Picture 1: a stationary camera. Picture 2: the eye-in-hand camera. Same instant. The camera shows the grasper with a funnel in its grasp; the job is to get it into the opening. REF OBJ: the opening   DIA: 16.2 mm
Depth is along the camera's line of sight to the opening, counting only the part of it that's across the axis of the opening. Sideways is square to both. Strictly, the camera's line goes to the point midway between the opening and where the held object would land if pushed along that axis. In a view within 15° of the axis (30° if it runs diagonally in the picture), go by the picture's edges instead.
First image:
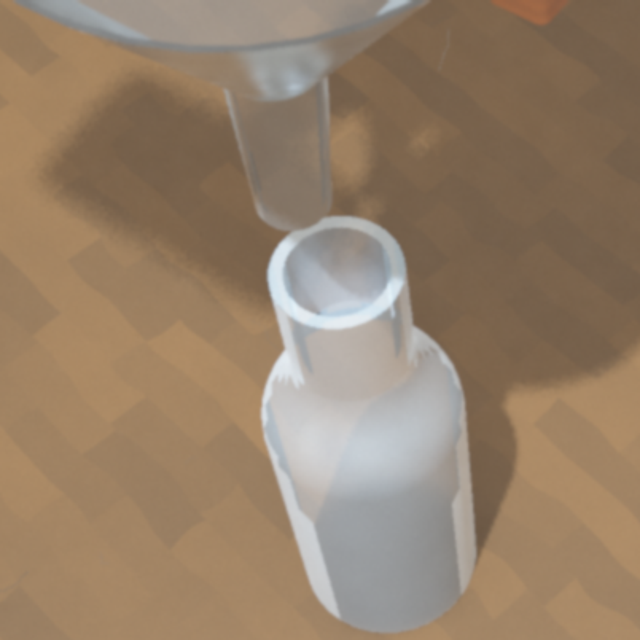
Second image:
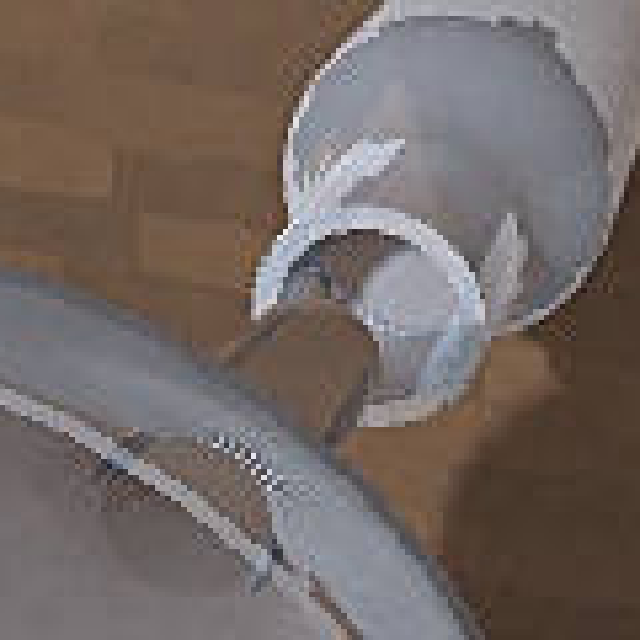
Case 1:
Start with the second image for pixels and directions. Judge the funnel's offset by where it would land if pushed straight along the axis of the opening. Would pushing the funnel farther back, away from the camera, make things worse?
No
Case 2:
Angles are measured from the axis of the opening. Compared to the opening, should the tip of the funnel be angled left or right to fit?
Left.
